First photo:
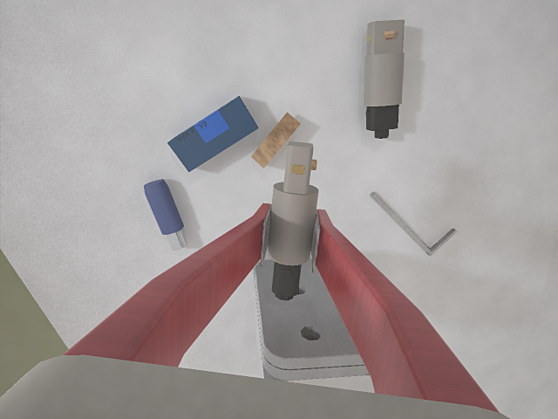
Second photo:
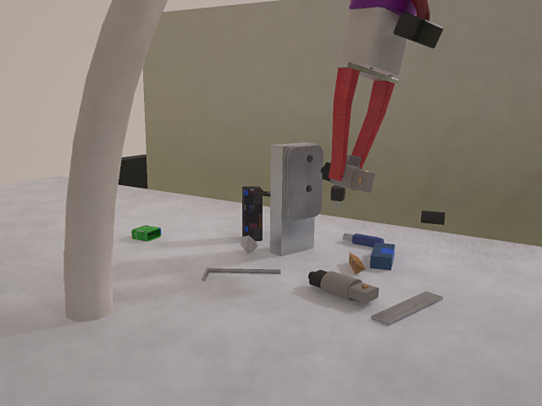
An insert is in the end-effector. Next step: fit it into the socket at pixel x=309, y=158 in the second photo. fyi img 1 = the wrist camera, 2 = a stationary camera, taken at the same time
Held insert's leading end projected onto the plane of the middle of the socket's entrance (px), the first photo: (283, 315)

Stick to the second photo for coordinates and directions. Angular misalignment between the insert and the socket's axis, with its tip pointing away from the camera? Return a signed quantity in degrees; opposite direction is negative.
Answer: 2
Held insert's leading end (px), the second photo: (323, 170)

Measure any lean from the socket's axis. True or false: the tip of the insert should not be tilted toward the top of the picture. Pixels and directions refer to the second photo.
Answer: True

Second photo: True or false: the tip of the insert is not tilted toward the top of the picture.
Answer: False
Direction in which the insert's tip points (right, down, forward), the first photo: [-0.09, 0.96, 0.28]

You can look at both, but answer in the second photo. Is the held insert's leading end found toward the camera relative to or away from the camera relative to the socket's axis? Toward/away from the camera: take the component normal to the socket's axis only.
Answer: Away

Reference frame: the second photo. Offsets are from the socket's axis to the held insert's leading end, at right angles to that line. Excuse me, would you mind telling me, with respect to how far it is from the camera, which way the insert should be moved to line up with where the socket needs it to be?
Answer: Nearer the camera
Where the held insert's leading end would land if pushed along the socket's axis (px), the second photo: (316, 169)
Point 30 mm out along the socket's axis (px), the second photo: (327, 161)
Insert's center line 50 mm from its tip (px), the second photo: (352, 177)
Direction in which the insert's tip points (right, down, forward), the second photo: [-0.59, -0.23, 0.78]
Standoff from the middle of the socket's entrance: 12 mm
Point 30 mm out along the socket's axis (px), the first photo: (316, 279)
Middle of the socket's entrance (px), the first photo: (311, 333)

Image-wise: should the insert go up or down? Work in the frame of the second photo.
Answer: Up
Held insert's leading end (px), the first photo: (284, 295)
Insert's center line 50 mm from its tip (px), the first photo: (294, 201)

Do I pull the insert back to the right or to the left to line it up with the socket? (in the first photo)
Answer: right

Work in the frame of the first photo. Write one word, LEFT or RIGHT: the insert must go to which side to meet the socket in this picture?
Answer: RIGHT
